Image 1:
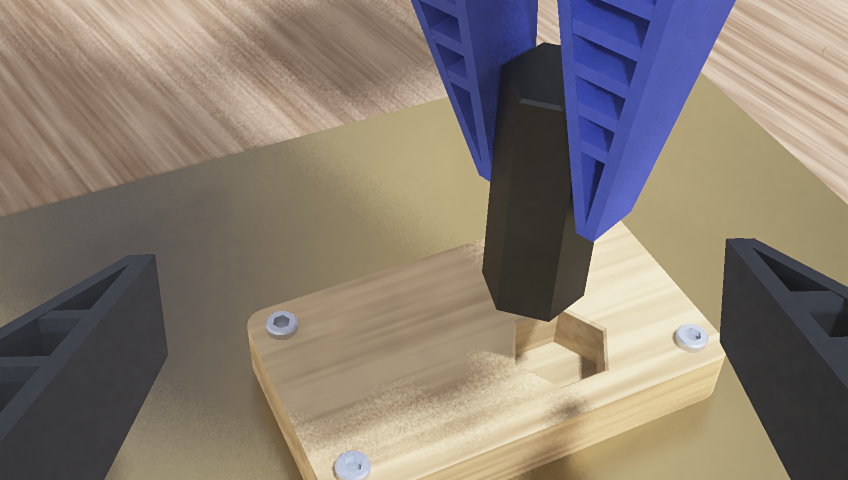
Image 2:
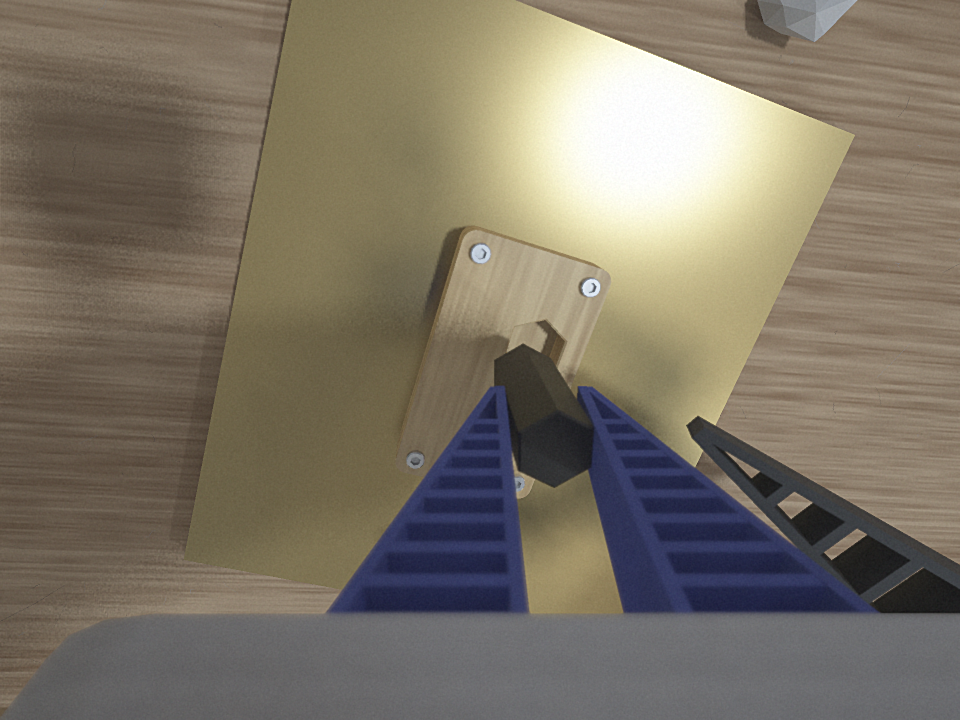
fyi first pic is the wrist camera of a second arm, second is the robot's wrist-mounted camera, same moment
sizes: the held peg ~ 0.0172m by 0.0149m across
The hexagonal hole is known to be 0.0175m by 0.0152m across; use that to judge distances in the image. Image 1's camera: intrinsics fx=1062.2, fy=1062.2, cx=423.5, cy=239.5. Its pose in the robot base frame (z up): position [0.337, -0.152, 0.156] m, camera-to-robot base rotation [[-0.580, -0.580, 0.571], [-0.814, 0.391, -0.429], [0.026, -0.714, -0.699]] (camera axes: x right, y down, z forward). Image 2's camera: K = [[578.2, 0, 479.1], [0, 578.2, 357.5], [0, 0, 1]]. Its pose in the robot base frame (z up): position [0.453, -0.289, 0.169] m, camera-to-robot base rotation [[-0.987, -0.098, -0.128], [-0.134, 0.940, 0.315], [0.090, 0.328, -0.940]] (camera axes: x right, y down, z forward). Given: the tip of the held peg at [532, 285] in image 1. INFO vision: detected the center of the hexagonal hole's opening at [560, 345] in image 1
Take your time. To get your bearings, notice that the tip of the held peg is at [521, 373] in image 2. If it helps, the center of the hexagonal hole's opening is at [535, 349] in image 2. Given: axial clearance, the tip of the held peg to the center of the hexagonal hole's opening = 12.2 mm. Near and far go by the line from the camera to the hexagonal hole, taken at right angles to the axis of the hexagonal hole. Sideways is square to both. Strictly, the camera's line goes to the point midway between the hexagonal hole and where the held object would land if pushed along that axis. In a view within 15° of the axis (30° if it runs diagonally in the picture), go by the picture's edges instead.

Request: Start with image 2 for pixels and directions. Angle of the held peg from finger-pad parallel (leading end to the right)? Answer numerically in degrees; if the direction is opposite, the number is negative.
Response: -5
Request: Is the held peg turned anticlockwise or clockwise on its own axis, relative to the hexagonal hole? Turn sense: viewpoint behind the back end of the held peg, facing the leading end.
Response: Anticlockwise
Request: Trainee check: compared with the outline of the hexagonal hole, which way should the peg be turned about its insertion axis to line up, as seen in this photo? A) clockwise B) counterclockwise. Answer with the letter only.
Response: A
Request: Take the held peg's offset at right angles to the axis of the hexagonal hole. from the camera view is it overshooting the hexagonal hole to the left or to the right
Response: to the left
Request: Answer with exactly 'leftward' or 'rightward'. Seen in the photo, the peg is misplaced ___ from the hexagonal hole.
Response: leftward
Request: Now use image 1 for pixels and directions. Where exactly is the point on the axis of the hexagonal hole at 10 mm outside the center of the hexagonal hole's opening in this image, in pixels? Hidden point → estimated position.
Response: [567, 305]
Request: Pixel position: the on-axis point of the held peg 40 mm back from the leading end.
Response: [560, 88]
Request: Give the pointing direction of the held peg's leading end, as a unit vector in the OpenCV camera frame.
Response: [-0.03, 0.71, 0.70]
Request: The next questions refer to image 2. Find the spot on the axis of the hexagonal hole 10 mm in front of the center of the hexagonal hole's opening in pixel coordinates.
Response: [542, 361]
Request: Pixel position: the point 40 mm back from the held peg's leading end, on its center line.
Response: [554, 445]
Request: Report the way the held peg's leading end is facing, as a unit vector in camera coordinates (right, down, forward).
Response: [-0.09, -0.33, 0.94]
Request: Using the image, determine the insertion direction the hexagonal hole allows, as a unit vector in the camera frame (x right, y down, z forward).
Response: [-0.09, -0.33, 0.94]
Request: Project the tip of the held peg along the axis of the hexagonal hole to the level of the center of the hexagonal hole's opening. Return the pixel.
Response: [515, 358]
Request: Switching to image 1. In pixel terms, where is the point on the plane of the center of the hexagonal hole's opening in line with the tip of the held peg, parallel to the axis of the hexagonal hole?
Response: [525, 333]
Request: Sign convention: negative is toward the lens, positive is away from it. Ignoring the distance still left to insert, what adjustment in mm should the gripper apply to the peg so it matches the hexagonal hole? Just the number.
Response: -1.2
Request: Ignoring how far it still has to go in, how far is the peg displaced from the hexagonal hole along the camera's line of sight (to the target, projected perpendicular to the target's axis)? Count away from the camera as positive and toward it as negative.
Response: +1.2 mm
